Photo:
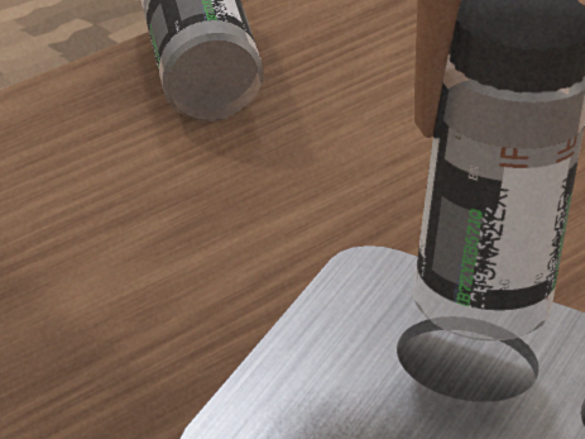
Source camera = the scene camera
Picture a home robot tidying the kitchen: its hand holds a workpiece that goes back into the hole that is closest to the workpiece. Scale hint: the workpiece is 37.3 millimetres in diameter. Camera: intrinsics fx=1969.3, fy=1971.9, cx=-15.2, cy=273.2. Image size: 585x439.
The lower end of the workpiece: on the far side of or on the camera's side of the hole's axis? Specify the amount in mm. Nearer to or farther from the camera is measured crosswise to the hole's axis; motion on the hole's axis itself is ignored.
0.7 mm to the far side
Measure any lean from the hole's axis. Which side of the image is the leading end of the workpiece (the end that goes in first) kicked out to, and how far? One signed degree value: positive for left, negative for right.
-2°
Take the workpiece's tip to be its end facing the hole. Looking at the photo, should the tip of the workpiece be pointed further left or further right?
It should be pointed further left.
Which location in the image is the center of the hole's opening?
(467, 358)
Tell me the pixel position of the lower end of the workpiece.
(480, 305)
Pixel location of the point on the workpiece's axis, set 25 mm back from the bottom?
(492, 229)
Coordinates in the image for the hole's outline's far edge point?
(475, 318)
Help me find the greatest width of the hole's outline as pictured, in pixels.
143
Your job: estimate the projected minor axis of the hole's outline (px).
81
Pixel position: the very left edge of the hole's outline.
(397, 343)
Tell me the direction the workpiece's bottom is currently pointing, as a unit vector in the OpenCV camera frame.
[0.02, 0.82, 0.57]
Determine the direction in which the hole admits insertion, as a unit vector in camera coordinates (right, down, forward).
[-0.02, 0.82, 0.57]
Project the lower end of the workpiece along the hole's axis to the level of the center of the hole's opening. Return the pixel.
(470, 357)
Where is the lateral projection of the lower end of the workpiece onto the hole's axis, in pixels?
(478, 306)
